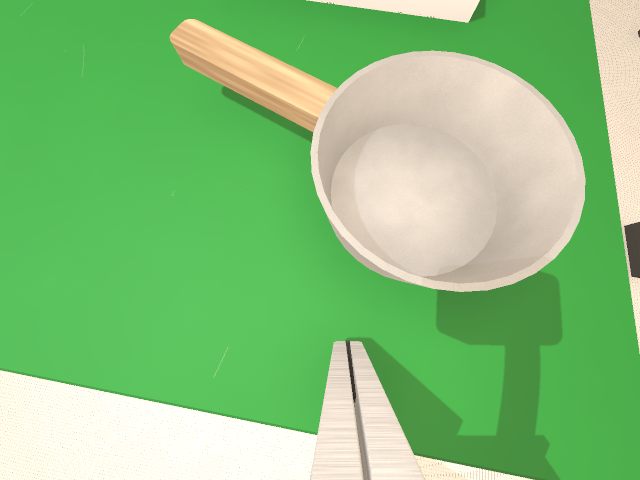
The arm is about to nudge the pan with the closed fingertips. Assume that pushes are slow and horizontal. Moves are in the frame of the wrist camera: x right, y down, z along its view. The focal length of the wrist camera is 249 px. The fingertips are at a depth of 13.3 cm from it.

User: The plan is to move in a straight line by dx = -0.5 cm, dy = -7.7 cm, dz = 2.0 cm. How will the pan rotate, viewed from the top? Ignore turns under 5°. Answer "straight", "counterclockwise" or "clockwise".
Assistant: clockwise

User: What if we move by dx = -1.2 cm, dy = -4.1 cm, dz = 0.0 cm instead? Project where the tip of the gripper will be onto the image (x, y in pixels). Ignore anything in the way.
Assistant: (324, 267)

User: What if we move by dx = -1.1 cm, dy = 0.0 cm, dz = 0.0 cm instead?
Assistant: (327, 344)

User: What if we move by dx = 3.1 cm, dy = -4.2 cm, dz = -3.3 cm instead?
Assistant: (432, 273)
